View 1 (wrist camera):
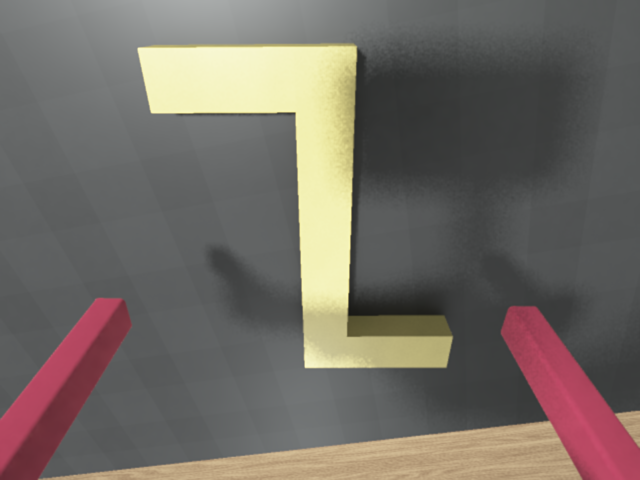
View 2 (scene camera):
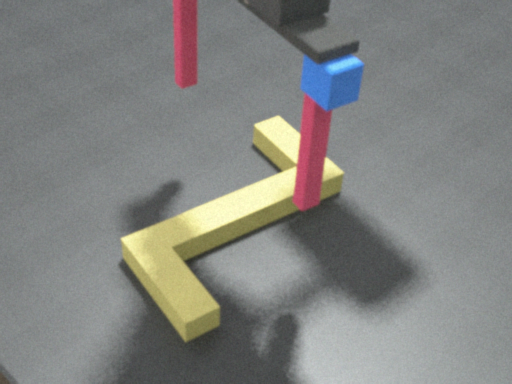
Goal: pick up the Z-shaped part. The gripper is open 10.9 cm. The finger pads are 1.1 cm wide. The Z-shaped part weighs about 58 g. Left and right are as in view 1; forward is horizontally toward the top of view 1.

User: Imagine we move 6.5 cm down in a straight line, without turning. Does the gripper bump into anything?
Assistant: Yes.
